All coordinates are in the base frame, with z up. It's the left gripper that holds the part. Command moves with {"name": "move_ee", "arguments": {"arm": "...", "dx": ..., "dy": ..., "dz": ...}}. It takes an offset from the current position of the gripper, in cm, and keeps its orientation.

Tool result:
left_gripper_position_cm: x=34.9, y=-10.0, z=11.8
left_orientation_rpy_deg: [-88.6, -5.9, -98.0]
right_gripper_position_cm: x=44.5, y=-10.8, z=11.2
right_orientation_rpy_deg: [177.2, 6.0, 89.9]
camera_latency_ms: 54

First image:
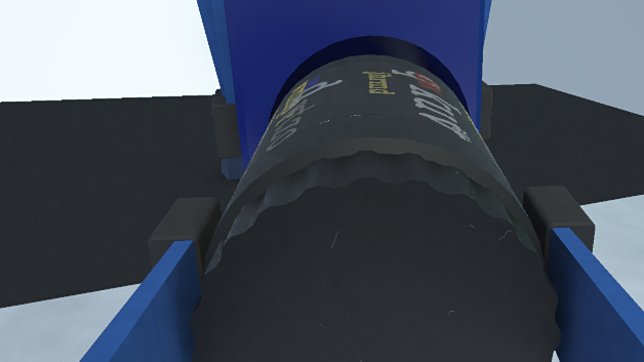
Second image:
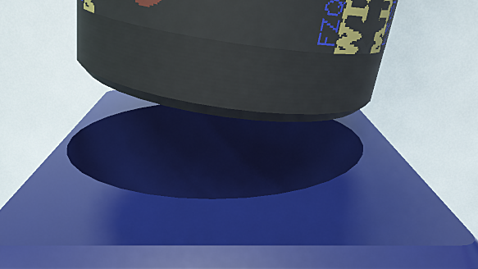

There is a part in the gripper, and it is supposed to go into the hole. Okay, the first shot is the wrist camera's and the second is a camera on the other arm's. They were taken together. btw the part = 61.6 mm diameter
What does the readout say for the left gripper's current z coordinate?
11.8
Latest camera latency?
54 ms
